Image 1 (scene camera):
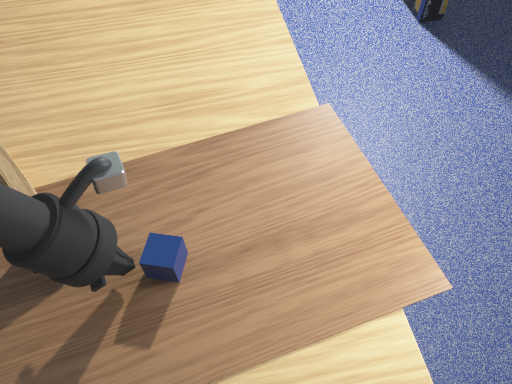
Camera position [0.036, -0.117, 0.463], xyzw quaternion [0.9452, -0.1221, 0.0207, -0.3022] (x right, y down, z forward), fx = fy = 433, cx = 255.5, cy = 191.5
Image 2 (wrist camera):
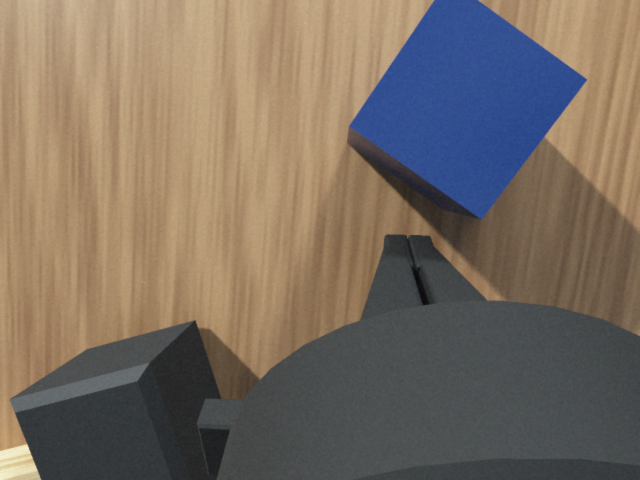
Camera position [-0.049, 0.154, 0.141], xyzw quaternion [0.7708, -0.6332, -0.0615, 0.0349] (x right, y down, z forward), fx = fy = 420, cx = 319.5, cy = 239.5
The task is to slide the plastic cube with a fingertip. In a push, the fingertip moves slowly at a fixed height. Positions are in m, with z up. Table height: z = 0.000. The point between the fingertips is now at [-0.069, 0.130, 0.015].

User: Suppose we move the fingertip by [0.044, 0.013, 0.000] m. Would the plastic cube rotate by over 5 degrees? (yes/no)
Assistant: yes

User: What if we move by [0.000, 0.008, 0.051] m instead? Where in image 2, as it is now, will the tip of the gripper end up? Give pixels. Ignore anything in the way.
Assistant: [401, 305]

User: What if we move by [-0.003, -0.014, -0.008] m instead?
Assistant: [441, 276]
